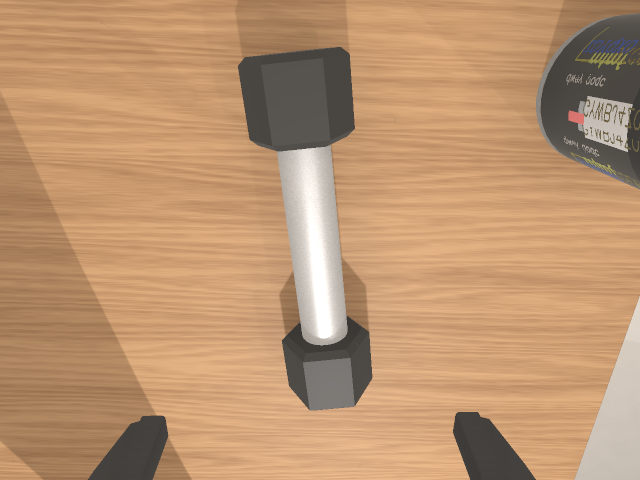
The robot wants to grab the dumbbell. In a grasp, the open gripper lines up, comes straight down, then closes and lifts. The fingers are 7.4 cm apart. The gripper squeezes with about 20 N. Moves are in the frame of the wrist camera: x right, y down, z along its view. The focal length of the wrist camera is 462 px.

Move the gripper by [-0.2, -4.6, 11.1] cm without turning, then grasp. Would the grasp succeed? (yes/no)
yes

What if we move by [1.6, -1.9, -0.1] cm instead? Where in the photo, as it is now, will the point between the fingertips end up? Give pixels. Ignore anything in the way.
[373, 350]
